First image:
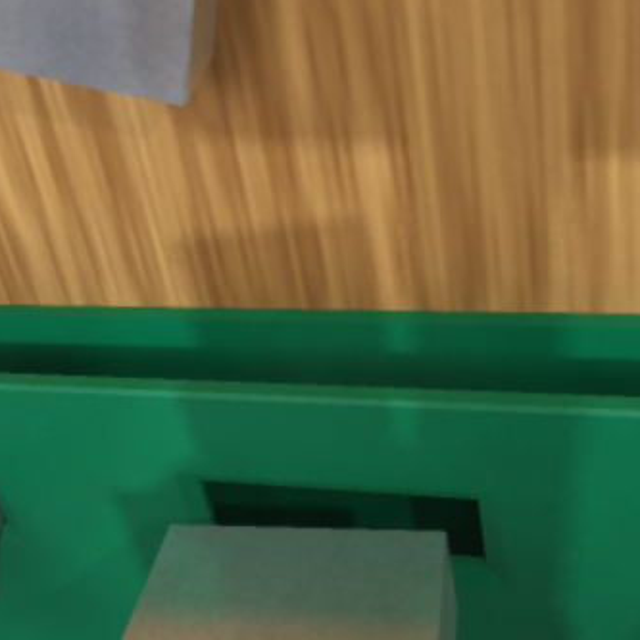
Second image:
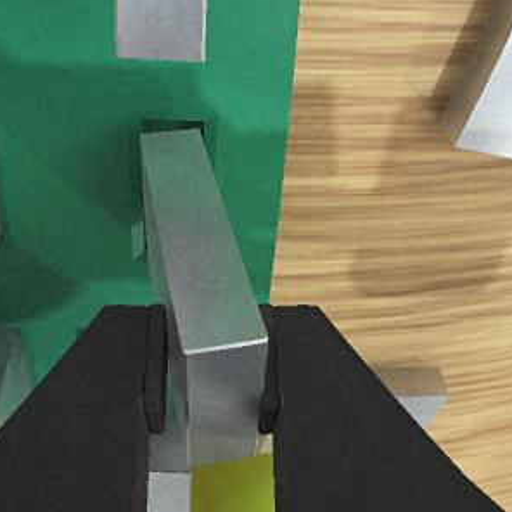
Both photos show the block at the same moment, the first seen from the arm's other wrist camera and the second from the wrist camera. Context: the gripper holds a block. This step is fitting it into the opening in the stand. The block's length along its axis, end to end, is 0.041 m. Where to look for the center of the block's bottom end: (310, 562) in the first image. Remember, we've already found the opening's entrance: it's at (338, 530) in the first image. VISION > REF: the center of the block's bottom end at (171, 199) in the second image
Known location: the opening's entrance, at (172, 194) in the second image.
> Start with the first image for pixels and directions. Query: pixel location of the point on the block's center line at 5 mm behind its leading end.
(301, 602)

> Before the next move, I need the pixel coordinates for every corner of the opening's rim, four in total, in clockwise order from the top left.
(196, 487), (477, 507), (486, 574), (215, 550)

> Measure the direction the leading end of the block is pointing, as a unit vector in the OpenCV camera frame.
[0.24, -0.31, 0.92]

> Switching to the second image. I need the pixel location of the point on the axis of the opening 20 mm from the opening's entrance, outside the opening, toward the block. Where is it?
(165, 277)

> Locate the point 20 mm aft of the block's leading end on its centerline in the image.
(192, 288)

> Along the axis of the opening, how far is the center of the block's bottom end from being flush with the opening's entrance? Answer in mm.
4.0 mm

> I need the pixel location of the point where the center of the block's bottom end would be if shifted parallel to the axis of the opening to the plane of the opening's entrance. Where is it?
(172, 184)

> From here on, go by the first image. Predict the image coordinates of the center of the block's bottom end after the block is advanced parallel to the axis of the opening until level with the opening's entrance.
(317, 527)

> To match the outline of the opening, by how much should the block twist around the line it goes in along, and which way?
Clockwise, 2°.

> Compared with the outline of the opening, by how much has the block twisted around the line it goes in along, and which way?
Anticlockwise, 2°.

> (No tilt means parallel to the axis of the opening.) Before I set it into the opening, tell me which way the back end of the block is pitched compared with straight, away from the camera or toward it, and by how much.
Toward the camera by 11°

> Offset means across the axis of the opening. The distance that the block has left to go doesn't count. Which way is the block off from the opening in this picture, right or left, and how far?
Left, 2.1 mm

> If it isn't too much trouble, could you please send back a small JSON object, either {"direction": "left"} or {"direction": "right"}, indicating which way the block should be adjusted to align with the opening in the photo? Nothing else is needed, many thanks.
{"direction": "right"}

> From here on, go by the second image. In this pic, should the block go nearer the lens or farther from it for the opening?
Farther

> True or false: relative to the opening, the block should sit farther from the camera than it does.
True
